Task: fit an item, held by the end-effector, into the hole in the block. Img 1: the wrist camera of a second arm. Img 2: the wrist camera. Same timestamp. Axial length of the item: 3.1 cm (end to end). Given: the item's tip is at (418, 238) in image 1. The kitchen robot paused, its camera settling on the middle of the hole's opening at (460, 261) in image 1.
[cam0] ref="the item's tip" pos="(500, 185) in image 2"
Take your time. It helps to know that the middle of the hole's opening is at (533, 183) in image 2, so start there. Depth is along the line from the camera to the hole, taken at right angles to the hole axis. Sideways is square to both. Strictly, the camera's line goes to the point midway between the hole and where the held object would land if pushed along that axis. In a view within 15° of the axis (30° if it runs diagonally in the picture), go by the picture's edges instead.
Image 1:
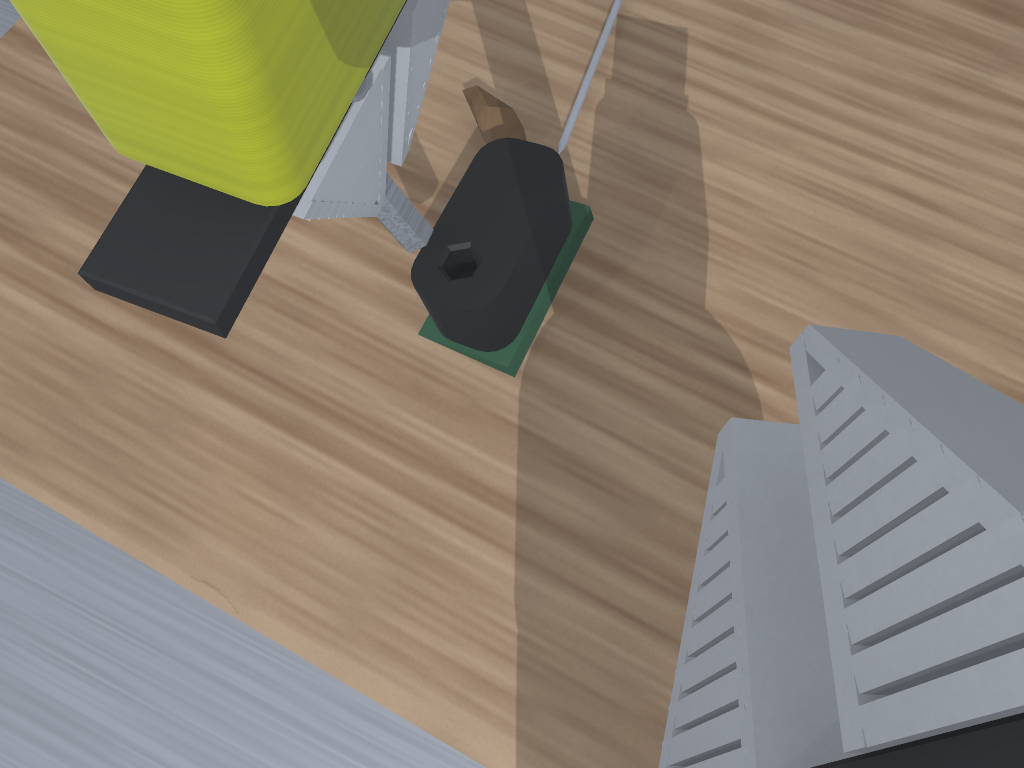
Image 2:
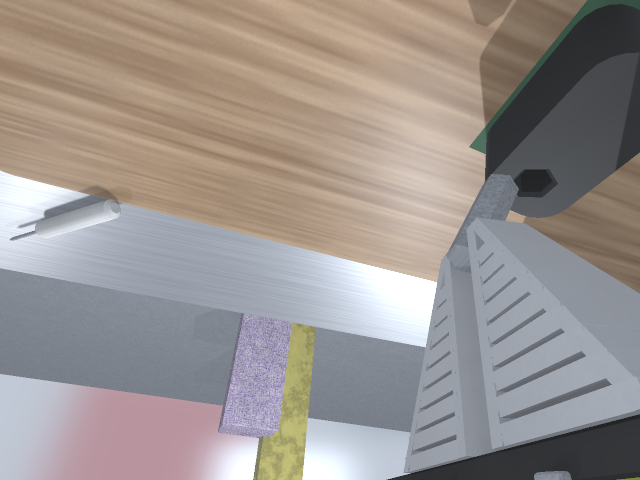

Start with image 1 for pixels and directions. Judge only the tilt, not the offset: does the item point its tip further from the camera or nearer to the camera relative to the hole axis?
nearer
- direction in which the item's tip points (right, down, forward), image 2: [0.52, -0.64, 0.57]
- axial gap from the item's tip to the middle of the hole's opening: 6.1 mm

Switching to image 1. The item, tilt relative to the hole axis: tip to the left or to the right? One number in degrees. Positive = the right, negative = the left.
12

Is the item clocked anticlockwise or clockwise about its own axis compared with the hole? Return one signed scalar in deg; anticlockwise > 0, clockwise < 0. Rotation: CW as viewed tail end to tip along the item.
5
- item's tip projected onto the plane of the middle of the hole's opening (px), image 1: (425, 252)
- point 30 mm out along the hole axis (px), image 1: (426, 184)
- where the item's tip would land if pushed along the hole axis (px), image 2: (500, 171)
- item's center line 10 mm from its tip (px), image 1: (396, 212)
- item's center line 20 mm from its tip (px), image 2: (479, 231)

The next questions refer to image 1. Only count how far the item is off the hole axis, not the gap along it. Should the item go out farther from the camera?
No
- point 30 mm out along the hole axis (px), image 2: (538, 267)

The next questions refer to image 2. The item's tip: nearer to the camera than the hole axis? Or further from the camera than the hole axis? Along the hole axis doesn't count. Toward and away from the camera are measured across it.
nearer

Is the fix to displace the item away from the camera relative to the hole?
Yes
